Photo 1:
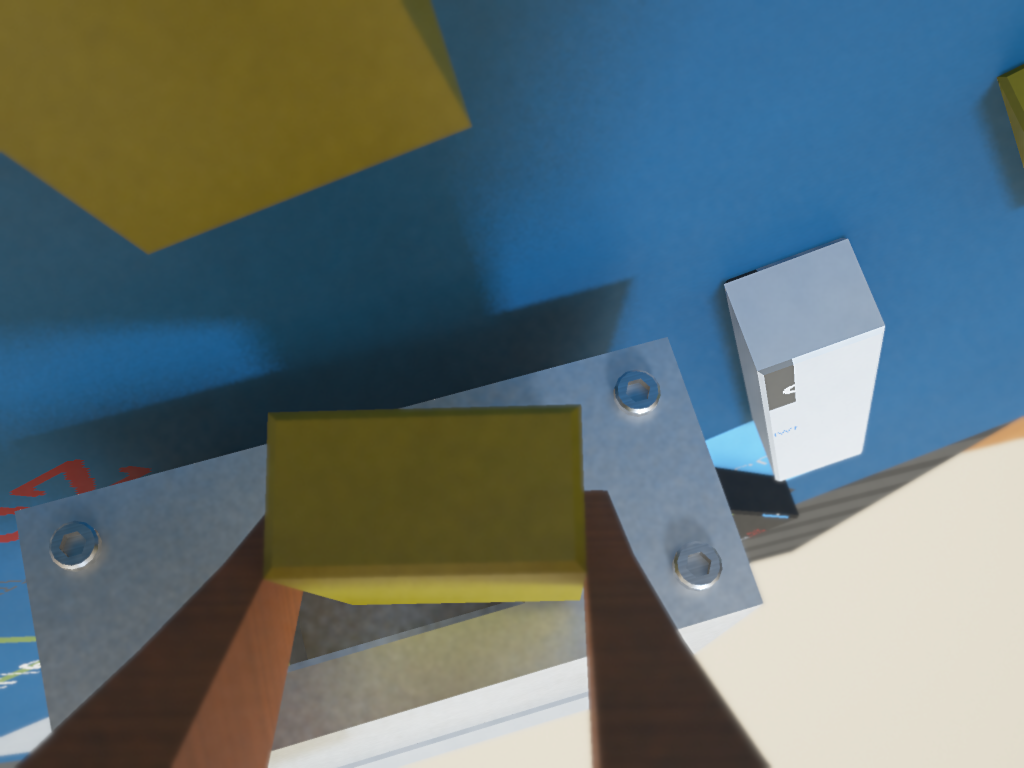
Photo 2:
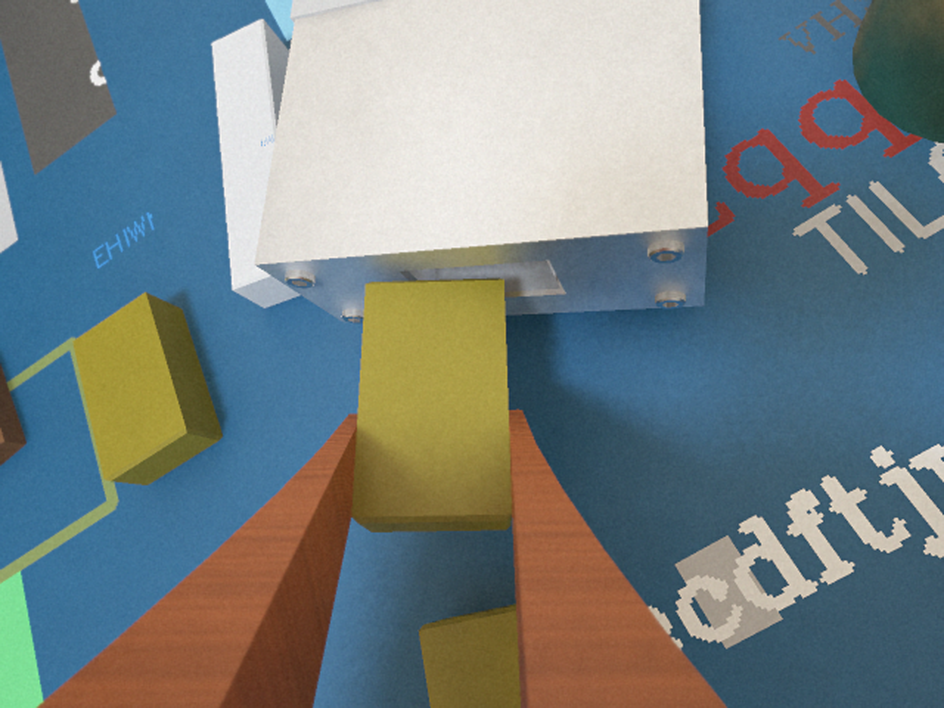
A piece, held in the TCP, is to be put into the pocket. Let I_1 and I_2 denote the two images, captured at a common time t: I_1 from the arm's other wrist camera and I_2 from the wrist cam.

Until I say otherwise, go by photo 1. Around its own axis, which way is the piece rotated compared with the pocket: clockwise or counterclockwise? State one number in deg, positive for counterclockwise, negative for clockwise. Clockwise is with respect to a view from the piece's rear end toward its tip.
-16
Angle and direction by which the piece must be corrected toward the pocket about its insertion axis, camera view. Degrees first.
16° counterclockwise
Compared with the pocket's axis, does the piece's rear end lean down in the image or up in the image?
down
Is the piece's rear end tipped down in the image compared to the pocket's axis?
yes
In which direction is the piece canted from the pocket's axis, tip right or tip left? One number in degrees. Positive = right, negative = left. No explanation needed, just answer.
4
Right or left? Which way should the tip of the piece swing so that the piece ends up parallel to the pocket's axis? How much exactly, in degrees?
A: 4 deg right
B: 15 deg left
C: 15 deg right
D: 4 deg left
D
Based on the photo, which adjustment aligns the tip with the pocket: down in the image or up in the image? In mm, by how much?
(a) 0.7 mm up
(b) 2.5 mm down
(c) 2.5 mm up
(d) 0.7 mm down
b
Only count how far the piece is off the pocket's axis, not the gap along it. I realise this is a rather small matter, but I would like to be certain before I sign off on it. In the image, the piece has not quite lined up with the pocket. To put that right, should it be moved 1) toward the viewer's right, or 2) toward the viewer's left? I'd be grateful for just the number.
2
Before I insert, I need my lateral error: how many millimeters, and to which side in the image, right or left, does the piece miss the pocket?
8.0 mm, right
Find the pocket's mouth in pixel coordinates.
(387, 569)
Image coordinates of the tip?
(466, 543)
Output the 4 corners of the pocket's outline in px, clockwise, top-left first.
(260, 541), (481, 480), (515, 597), (288, 664)
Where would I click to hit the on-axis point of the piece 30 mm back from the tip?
(436, 505)
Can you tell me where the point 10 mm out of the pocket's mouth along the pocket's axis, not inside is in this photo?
(381, 549)
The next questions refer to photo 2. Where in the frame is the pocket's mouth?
(484, 283)
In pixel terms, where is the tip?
(437, 294)
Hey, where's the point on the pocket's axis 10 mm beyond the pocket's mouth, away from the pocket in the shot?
(481, 339)
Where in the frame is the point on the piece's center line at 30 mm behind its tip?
(436, 466)
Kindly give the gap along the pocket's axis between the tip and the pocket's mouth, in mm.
1.6 mm
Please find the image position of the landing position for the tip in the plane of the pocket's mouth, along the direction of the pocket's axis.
(438, 286)
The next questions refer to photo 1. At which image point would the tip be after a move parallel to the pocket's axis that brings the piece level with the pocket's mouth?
(466, 546)
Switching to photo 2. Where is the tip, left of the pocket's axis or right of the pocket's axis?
left
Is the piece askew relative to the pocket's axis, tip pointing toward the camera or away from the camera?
away
